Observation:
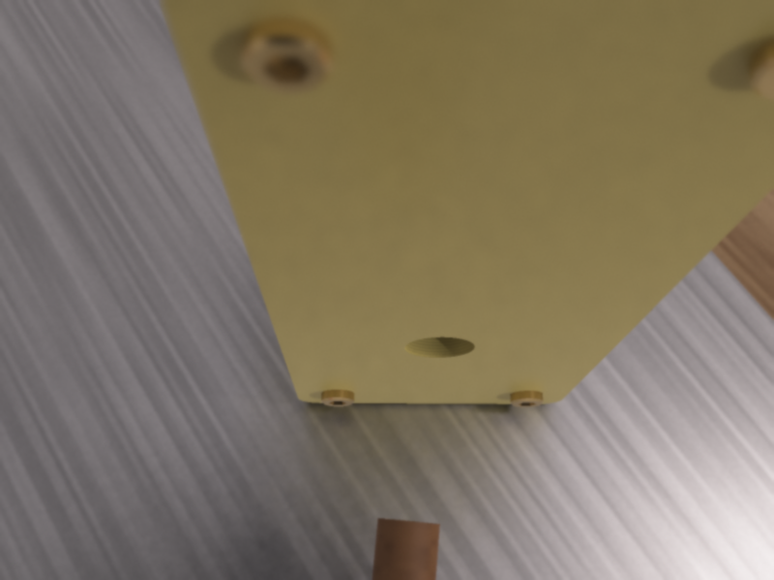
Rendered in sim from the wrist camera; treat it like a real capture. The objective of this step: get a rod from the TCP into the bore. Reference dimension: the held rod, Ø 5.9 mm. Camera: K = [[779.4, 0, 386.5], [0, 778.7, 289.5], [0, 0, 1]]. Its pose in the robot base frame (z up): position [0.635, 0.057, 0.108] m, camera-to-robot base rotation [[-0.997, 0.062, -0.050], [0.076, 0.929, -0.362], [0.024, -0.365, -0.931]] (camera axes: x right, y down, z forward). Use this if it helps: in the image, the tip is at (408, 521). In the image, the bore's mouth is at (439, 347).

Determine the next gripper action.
Swing the rod's back end 6 degrees right and 5 degrees to the near side, pivoting on its tip. Move the rod 3.4 mm right and 4.8 mm to the far side. Then guide it straight in.

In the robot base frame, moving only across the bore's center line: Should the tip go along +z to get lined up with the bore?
No

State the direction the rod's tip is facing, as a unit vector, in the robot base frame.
[-0.17, -0.98, 0.10]

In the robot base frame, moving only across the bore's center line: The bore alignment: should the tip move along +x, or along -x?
-x

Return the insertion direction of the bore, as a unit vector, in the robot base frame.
[-0.08, -1.00, 0.00]
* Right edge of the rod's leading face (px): (440, 524)
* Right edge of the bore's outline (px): (474, 347)
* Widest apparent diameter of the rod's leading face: 62 px
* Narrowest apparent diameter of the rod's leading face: 1 px
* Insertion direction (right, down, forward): [0.00, -0.93, 0.37]
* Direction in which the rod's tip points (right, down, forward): [0.10, -0.96, 0.27]

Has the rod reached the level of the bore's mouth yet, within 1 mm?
No
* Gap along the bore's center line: 18.5 mm
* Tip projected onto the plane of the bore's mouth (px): (407, 334)
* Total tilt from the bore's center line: 8 degrees
